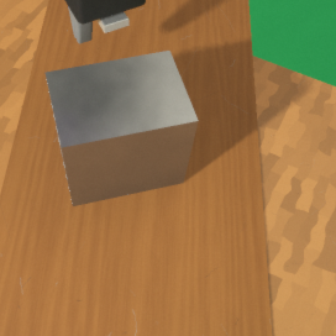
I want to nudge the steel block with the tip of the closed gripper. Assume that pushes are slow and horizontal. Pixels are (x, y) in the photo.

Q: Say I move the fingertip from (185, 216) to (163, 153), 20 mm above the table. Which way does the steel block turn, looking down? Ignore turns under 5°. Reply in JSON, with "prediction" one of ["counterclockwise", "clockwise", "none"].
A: {"prediction": "counterclockwise"}
